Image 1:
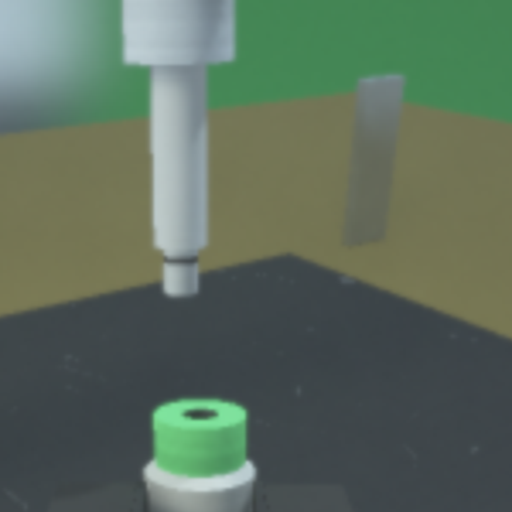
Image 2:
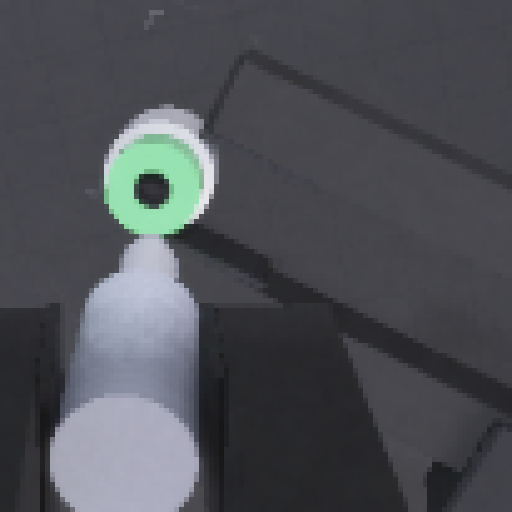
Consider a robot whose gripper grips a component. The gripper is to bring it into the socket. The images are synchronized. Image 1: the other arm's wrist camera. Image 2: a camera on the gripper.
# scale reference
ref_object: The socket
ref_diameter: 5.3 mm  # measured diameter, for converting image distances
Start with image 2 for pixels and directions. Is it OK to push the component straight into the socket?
Not yet. Swing the component's rear end 4° left and 2° up in the image, pivoting on its tip. Shift the component 2 mm left and 4 mm up in the image. Then push it straight in.

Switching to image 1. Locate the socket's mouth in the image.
(200, 413)

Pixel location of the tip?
(181, 291)

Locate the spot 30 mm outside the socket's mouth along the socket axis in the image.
(201, 211)

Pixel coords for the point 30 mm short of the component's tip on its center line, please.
(178, 63)

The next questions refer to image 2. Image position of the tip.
(150, 249)

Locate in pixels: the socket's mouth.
(152, 189)

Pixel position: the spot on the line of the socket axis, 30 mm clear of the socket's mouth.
(127, 240)

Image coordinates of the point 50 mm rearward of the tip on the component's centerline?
(132, 391)

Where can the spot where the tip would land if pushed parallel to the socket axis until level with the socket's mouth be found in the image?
(164, 216)

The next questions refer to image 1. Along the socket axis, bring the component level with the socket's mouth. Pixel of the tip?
(181, 420)
